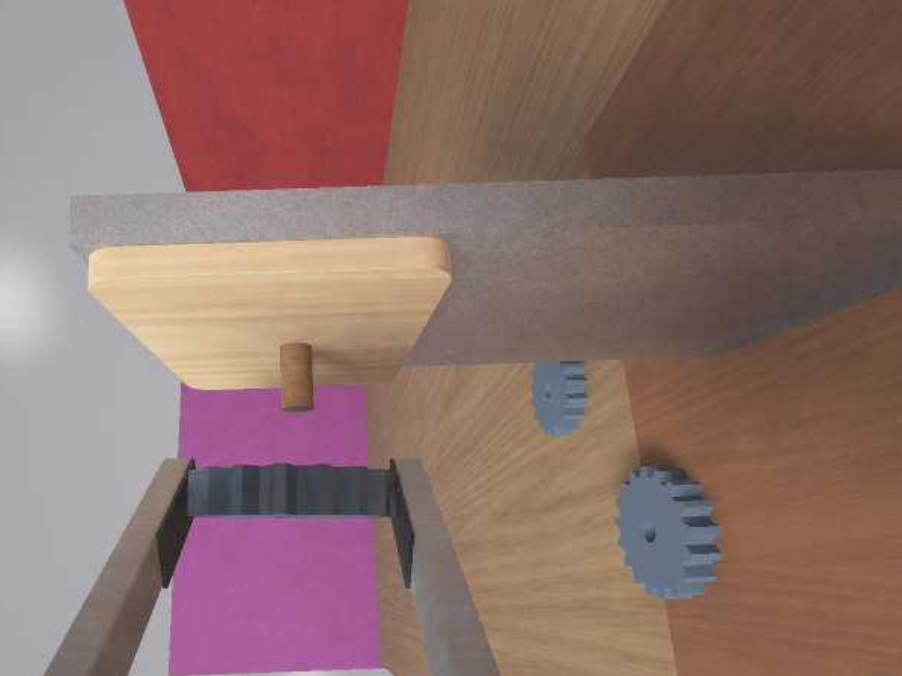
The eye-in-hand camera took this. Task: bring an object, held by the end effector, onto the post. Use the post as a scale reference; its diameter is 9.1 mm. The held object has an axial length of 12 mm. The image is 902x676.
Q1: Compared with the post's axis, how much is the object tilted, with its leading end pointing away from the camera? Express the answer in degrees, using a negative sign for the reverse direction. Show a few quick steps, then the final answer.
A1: If it were straight, the object would be seen about 86° from end-on
It's seen about 85° from end-on
Its tail end leans 86 - 85 = 1° toward the camera, so its leading end points away from the camera
Answer: 1
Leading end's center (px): (292, 474)
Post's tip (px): (297, 409)
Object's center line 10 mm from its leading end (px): (291, 511)
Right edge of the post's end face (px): (313, 408)
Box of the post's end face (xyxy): [281, 406, 313, 412]
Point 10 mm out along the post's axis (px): (298, 444)
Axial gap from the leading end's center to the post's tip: 18.1 mm
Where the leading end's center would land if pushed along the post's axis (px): (290, 410)
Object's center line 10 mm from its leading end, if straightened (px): (293, 511)
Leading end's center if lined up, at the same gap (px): (299, 474)
